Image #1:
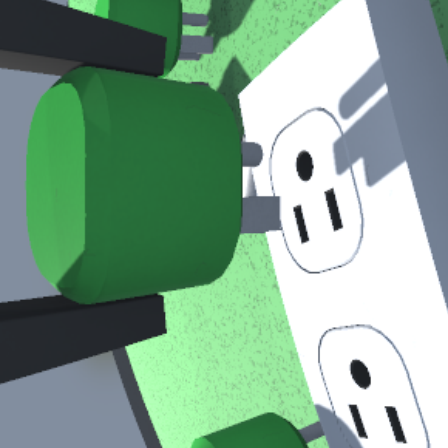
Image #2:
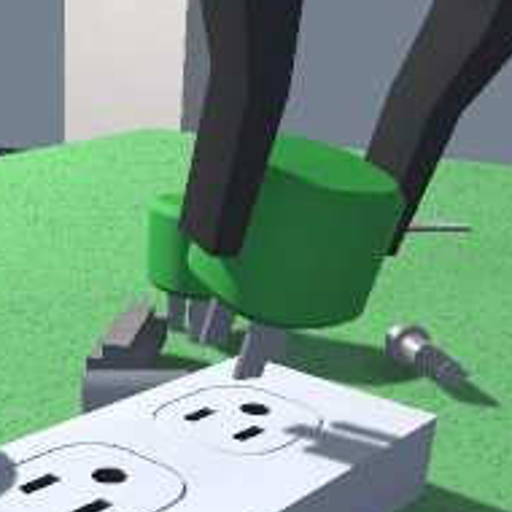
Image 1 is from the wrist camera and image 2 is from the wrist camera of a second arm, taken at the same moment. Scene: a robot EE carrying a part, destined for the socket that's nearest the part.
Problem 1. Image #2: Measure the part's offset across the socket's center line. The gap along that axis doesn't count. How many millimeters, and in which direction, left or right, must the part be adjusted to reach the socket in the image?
1 mm, left
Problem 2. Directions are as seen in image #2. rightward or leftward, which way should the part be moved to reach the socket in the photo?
leftward
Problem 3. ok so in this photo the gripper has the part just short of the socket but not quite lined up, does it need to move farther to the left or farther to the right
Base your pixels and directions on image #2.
farther to the left
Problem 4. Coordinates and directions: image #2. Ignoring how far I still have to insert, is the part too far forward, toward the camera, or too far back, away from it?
It's too far back.
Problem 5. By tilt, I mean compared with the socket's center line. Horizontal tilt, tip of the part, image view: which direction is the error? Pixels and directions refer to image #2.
Left
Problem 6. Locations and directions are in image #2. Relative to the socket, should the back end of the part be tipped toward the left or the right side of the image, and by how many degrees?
Toward the left side, 12.3 degrees
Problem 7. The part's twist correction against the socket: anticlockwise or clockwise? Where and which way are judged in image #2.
The twist correction is anticlockwise.
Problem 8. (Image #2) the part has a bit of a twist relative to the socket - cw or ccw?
cw
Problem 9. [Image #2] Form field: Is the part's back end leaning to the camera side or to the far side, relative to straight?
The back end leans 7.6° to the camera side.
